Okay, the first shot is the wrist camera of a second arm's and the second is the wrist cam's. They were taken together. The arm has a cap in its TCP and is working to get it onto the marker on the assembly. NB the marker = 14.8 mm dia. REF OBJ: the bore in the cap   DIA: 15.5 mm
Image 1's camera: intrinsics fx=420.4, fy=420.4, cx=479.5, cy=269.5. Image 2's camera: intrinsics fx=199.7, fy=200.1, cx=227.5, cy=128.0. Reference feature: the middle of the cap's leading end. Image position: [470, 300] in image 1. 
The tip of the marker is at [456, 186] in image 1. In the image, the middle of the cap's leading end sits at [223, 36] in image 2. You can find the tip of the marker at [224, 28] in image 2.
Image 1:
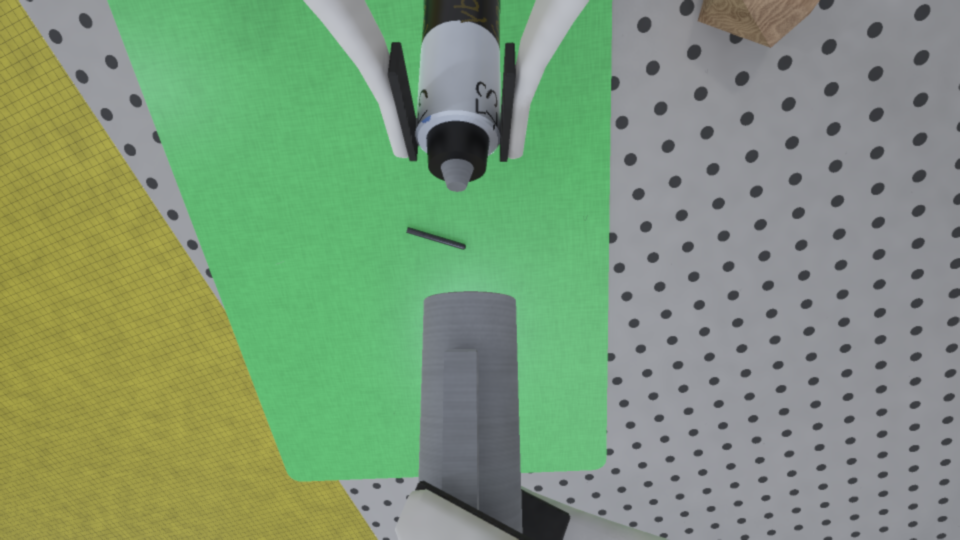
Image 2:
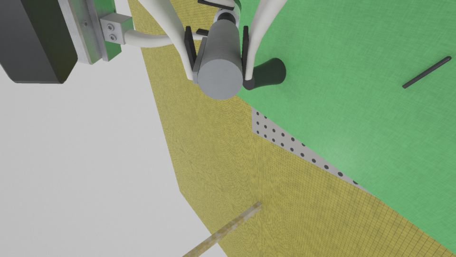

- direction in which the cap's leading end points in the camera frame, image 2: [0.01, -0.69, 0.73]
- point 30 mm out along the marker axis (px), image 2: [220, 43]
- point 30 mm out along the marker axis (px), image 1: [452, 318]
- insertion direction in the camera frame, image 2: [0.08, -0.69, 0.72]
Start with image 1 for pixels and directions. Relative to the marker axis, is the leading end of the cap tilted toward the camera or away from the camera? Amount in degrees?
toward, 4°
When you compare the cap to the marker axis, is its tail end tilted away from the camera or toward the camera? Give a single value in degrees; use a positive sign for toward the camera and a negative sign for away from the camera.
-4
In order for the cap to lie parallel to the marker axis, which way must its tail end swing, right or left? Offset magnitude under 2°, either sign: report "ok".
ok
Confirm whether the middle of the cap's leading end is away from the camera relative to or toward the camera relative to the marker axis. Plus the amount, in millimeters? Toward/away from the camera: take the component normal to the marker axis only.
away, 1.1 mm
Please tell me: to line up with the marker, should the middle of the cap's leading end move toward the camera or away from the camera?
toward
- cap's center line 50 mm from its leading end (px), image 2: [220, 76]
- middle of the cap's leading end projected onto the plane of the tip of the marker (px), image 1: [472, 189]
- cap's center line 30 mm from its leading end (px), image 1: [469, 456]
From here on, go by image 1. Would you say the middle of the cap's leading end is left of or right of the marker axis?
right
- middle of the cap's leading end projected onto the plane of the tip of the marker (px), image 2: [227, 23]
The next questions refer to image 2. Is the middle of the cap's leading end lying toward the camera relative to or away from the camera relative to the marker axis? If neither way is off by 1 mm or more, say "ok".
toward
